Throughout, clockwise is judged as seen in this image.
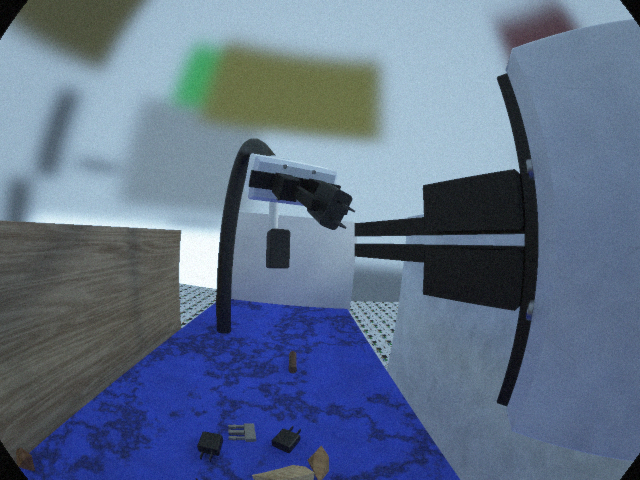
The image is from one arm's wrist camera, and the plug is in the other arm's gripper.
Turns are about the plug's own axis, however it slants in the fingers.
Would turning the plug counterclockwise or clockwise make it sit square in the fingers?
Counterclockwise
